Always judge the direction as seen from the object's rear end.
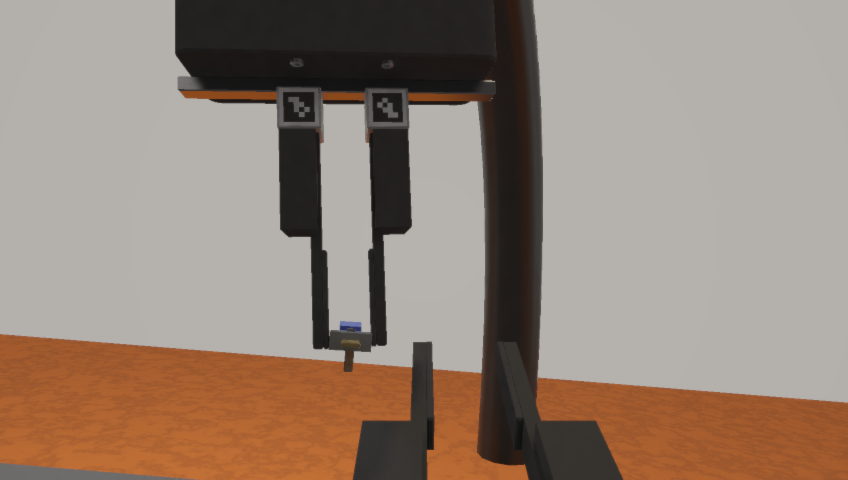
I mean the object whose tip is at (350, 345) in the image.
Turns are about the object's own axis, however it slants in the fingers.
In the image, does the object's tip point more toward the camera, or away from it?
Toward

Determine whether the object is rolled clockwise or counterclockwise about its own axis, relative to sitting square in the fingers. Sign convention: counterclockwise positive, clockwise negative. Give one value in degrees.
+6
